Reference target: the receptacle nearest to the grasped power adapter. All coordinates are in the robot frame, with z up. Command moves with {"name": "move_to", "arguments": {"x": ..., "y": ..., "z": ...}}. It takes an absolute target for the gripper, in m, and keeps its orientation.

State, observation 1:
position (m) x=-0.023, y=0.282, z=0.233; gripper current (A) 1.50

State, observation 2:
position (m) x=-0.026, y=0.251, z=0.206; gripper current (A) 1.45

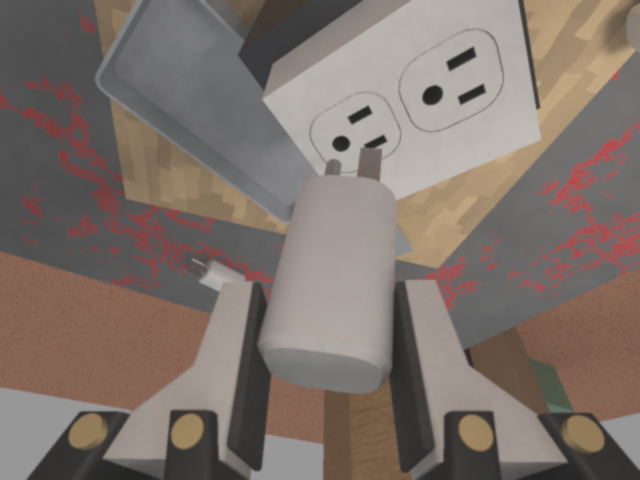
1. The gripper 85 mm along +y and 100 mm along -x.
{"name": "move_to", "arguments": {"x": -0.126, "y": 0.336, "z": 0.206}}
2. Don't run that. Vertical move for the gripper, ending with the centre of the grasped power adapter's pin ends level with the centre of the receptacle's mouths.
{"name": "move_to", "arguments": {"x": -0.026, "y": 0.251, "z": 0.183}}
